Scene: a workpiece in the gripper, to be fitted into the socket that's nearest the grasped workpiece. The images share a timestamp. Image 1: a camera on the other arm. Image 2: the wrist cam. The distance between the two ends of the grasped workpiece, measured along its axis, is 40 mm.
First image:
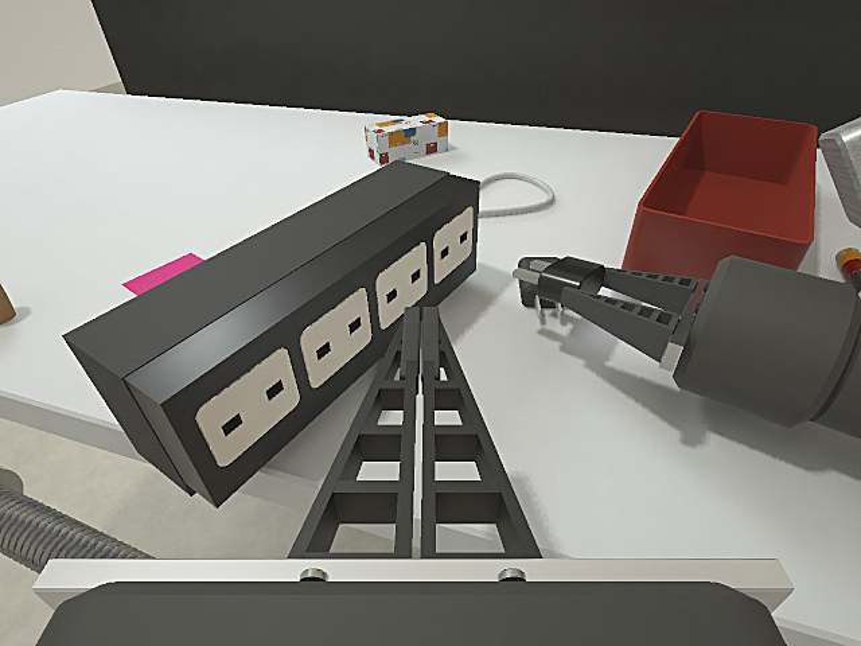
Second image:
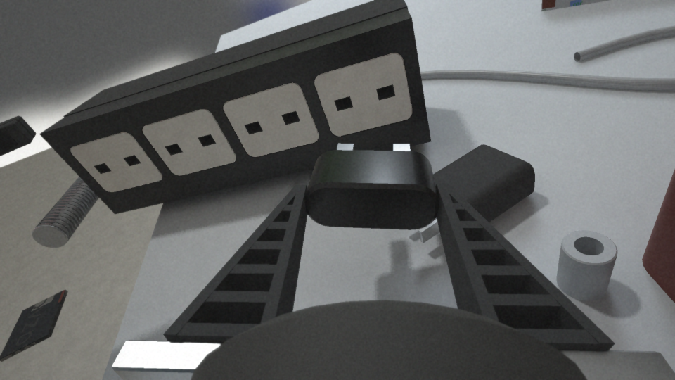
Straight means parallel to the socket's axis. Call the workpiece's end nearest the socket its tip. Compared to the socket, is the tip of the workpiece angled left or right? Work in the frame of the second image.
Right.

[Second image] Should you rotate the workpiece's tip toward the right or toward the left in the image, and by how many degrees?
Toward the left, 3°

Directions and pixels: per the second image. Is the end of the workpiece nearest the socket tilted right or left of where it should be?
right

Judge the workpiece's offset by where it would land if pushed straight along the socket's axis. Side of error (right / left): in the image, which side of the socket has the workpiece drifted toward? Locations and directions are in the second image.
Right

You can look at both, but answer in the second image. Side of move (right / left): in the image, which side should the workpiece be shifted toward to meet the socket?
Left

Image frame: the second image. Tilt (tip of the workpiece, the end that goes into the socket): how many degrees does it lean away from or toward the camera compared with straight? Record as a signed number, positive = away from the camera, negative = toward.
4°

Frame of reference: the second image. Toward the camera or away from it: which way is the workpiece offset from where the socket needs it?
Away

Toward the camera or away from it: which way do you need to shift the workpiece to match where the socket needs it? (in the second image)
Toward

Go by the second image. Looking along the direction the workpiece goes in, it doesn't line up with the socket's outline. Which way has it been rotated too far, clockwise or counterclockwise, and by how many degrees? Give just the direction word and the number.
clockwise 14

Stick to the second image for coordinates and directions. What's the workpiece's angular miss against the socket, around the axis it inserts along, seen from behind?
14 degrees clockwise
